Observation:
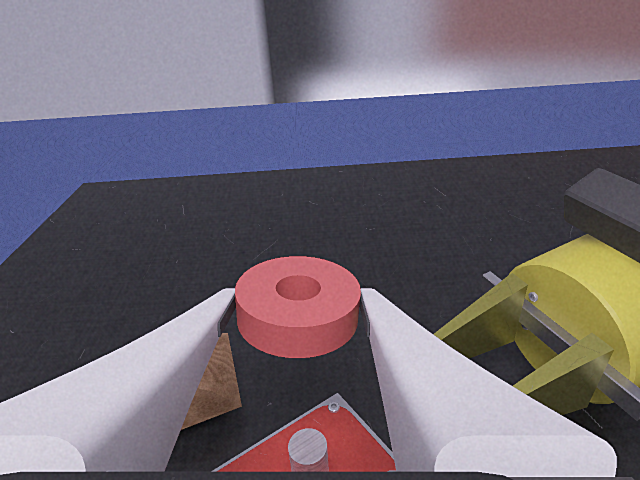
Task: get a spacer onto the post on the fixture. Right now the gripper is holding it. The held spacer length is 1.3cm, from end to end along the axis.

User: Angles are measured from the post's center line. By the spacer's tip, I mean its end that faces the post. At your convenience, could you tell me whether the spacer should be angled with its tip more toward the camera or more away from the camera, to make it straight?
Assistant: Away
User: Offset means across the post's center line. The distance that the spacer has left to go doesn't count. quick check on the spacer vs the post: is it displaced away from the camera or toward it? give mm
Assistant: away from the camera, 26.1 mm
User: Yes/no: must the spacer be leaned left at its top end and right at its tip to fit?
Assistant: yes
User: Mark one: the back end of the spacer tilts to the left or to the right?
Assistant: right
